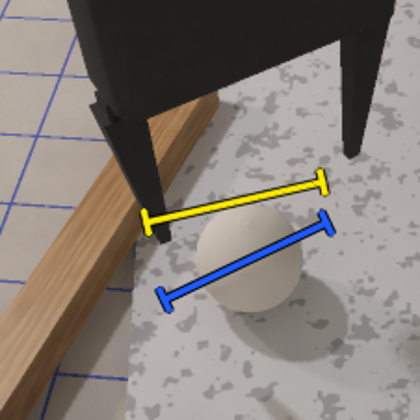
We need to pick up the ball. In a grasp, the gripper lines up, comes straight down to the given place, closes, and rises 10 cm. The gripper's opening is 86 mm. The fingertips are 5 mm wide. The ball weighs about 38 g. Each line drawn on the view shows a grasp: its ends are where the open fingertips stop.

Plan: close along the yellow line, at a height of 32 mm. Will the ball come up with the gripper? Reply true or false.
false
